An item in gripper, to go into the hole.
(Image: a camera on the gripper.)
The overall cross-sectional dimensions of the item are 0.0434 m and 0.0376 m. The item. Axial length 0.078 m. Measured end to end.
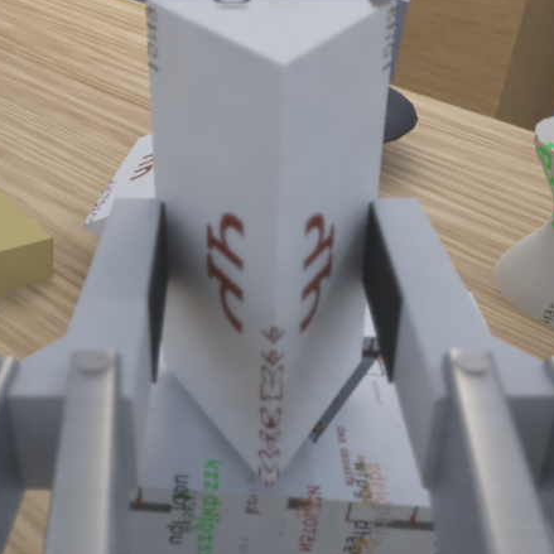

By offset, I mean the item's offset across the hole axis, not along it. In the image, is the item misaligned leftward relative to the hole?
Yes
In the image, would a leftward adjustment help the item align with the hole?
No
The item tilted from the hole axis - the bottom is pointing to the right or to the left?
right
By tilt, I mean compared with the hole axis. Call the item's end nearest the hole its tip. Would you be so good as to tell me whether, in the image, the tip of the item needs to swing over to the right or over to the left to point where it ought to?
It needs to swing 5° over to the left.
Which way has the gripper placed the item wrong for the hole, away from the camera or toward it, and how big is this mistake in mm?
Toward the camera, 18.3 mm.
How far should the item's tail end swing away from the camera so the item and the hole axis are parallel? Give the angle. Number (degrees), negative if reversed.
1
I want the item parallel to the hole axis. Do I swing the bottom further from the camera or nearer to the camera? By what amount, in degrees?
nearer, 1°
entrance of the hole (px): (304, 364)
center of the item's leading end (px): (264, 398)
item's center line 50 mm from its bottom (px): (270, 178)
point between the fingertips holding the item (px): (265, 237)
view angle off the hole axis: 53°
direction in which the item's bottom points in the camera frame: [0.00, 0.87, 0.50]
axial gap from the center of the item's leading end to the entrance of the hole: 3.2 mm
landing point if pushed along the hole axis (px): (262, 410)
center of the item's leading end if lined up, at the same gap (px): (306, 353)
